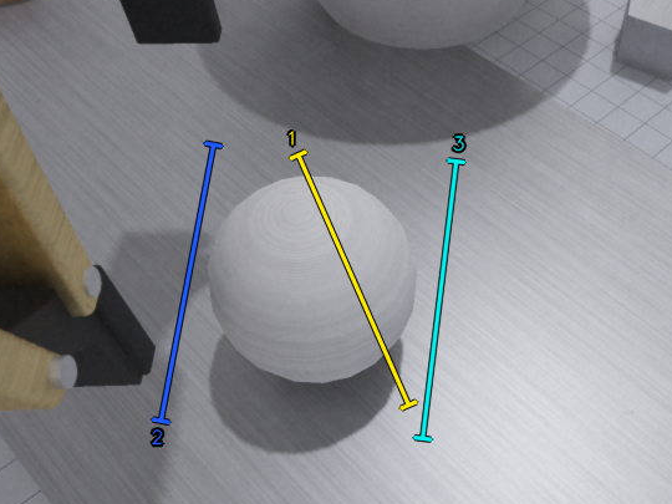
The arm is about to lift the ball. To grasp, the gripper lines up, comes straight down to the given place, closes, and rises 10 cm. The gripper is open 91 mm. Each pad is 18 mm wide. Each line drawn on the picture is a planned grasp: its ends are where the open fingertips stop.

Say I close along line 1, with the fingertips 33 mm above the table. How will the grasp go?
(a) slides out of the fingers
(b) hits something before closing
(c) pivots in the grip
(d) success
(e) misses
d
